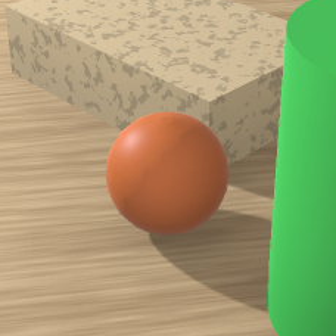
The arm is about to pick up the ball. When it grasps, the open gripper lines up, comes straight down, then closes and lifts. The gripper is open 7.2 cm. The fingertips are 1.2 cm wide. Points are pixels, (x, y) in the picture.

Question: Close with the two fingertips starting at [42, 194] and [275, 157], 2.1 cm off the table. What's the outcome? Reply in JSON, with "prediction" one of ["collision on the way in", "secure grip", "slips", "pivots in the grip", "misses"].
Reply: {"prediction": "secure grip"}
